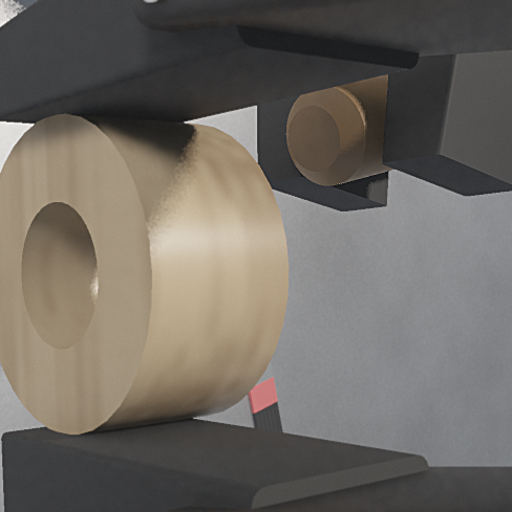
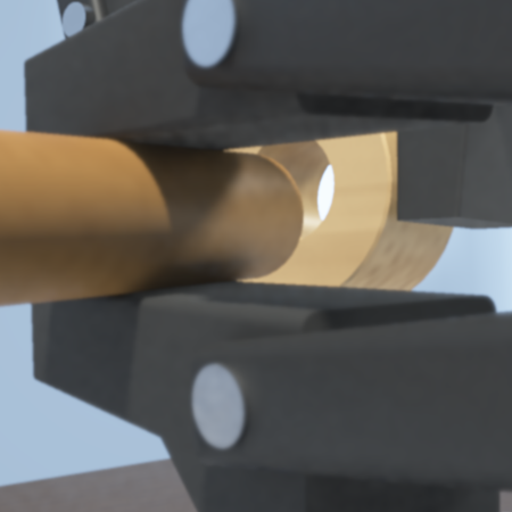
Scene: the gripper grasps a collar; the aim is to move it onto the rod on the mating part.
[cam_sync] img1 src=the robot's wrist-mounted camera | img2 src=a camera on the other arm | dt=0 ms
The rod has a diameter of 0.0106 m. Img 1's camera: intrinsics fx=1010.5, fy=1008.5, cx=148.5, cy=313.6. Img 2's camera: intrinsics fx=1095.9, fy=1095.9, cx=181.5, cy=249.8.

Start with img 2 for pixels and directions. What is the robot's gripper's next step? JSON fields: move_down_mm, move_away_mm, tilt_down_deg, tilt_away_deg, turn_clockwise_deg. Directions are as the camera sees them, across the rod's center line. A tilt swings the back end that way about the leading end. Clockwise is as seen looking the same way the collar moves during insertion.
{"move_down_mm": 2.8, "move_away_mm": -9.2, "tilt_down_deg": -4, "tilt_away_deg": 12, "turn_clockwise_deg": 0}
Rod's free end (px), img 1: (313, 138)
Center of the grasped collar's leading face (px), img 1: (189, 271)
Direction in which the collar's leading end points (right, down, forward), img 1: [0.81, -0.05, 0.59]
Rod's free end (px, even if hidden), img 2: (257, 216)
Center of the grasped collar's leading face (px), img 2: (287, 187)
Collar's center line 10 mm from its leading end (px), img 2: (341, 194)
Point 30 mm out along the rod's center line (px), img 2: (388, 215)
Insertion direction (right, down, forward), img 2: [-0.53, 0.03, -0.85]
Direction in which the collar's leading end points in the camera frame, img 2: [-0.69, -0.04, -0.72]
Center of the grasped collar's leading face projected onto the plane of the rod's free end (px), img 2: (167, 182)
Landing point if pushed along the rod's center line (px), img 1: (352, 220)

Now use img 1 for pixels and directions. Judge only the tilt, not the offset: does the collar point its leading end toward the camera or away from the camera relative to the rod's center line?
Toward

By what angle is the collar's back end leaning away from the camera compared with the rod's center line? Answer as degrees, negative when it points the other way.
3
